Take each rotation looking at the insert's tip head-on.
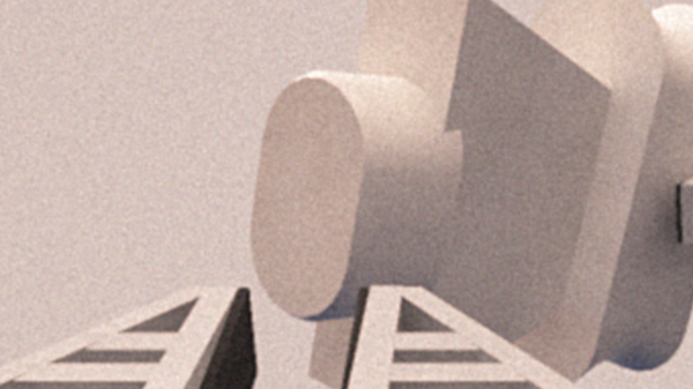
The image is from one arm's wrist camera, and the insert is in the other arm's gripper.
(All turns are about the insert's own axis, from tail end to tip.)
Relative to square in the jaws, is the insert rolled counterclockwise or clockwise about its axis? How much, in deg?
14° clockwise
